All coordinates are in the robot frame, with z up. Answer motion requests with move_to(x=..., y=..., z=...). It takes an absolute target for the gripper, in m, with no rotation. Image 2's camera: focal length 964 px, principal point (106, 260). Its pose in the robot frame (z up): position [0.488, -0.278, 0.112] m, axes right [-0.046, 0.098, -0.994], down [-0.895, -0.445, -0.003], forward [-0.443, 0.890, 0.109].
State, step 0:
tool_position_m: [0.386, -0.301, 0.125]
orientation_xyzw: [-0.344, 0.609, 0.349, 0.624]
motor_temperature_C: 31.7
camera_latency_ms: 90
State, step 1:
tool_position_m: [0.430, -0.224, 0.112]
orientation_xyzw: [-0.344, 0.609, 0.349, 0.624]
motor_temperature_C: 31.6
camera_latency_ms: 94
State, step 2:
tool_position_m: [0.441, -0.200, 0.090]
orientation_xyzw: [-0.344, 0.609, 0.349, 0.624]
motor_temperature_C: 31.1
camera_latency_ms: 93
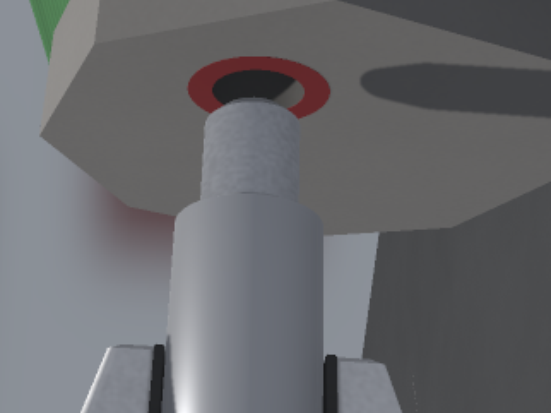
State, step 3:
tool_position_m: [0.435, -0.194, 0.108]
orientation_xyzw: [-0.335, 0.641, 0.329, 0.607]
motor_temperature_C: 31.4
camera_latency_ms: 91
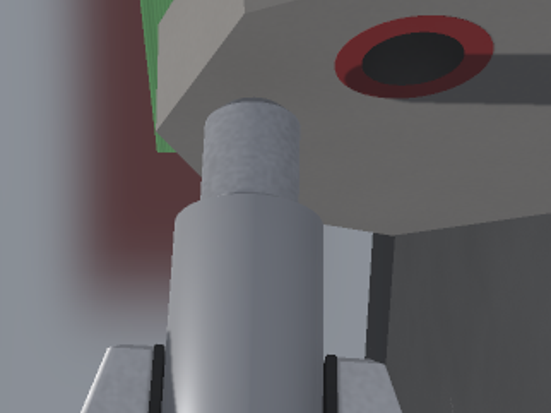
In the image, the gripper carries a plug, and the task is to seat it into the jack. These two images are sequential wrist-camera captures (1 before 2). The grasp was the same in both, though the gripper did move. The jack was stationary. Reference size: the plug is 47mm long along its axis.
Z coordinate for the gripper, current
0.108 m
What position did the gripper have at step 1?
[0.430, -0.224, 0.112]
